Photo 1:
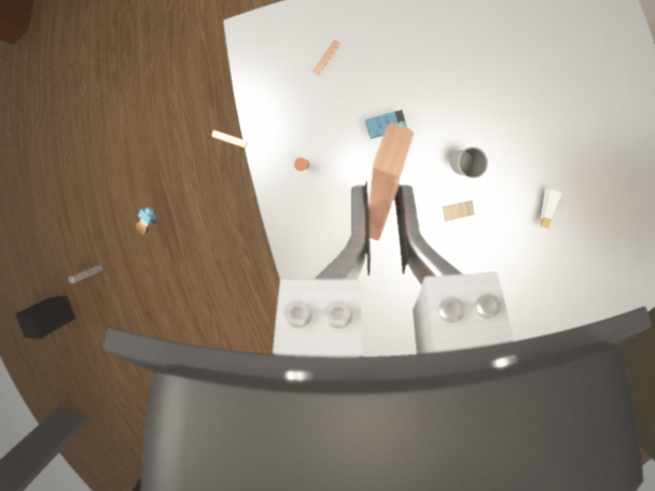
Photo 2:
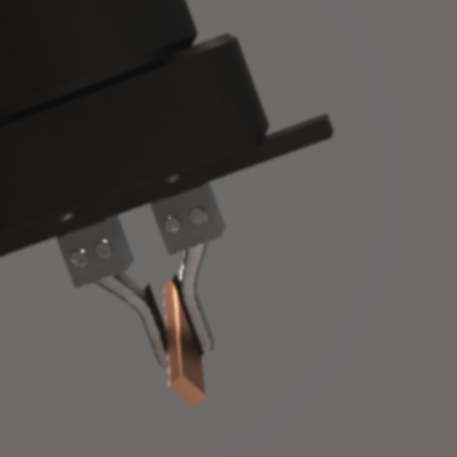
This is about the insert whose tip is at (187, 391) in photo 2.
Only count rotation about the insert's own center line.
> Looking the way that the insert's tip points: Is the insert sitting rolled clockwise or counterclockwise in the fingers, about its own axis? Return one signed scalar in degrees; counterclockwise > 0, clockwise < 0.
-22

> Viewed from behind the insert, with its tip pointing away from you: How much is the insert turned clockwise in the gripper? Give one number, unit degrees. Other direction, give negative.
+22

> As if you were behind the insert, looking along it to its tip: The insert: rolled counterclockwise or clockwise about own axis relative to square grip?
Clockwise

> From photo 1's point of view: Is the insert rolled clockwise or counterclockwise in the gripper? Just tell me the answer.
Clockwise

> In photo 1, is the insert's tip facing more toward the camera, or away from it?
Away

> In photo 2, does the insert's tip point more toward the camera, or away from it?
Toward
